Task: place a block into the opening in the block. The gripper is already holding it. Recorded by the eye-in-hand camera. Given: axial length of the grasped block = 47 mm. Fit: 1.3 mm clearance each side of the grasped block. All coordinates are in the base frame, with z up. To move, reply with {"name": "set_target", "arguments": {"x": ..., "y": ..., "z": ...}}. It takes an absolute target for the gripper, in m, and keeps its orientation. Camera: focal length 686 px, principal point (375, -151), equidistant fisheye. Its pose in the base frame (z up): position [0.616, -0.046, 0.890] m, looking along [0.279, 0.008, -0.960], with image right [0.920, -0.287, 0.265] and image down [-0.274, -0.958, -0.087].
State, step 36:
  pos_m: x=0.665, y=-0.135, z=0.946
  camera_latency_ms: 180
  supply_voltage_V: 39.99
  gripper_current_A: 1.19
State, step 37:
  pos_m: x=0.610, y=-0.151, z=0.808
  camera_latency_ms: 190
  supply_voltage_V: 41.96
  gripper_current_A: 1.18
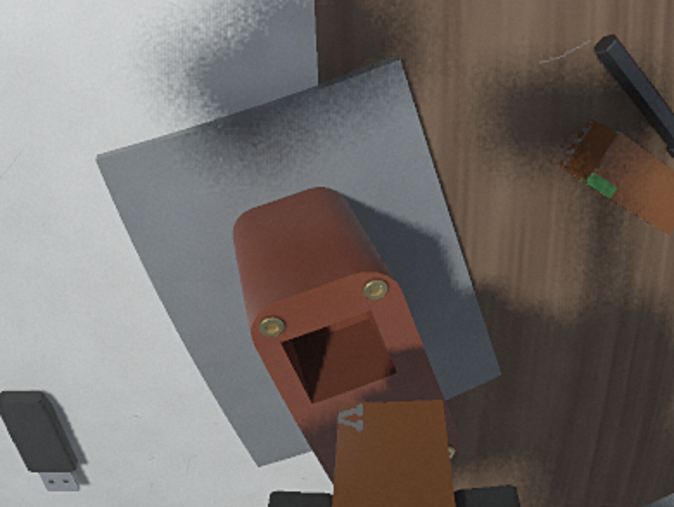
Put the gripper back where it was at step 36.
{"name": "set_target", "arguments": {"x": 0.665, "y": -0.135, "z": 0.946}}
